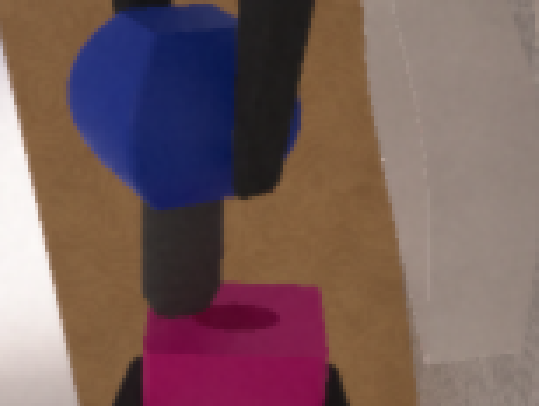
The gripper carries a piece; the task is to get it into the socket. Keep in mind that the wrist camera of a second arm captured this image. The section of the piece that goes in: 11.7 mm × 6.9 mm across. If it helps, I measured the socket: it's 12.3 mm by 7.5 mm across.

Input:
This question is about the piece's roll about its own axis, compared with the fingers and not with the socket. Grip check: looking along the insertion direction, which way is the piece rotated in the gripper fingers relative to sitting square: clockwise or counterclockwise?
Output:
Clockwise
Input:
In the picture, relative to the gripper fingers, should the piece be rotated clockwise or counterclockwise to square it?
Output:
It should be rotated counterclockwise.
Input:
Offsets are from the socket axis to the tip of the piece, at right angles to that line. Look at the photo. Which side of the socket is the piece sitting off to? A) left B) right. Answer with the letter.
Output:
A
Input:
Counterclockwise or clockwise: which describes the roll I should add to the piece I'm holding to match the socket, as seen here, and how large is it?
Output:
Clockwise, 28°.
